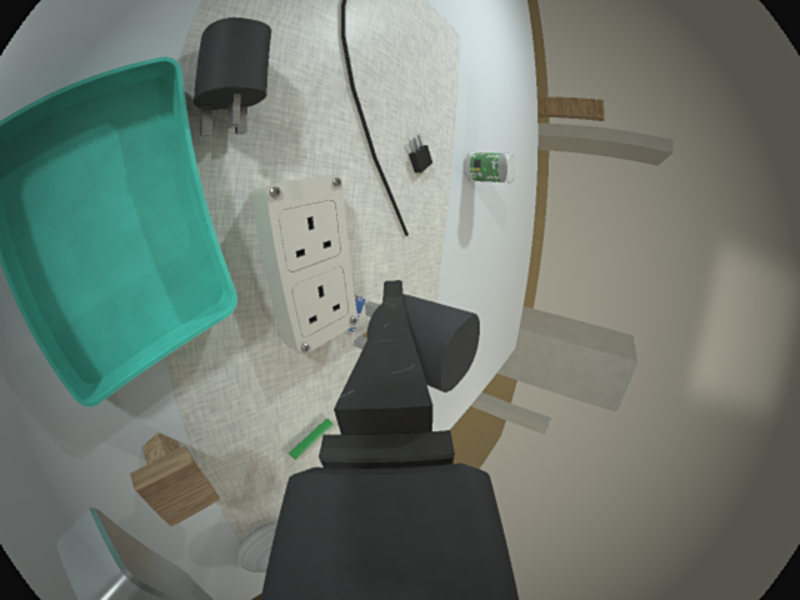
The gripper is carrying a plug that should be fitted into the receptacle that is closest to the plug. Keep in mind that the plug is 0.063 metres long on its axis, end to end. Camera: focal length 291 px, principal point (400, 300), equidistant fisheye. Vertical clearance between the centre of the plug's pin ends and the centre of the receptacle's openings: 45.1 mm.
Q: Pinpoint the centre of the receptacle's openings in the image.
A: (322, 301)

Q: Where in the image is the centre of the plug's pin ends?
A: (368, 319)

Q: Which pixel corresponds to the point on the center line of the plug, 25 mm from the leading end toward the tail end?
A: (401, 331)

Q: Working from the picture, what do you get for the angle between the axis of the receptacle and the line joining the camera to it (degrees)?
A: 40.5°

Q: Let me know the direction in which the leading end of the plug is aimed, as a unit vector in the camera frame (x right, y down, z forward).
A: [-0.78, -0.23, 0.58]

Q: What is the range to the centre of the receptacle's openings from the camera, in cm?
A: 20.7 cm

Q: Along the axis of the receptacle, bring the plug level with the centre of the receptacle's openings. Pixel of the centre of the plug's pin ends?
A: (322, 301)

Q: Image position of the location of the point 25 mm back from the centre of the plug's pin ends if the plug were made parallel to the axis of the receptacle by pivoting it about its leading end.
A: (401, 331)

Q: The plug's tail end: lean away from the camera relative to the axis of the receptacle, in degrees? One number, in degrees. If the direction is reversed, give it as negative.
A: -0.2

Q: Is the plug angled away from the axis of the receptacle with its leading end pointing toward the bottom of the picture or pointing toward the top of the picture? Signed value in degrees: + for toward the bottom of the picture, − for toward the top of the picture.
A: -0.1

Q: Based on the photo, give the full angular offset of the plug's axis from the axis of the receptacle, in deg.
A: 0.2°
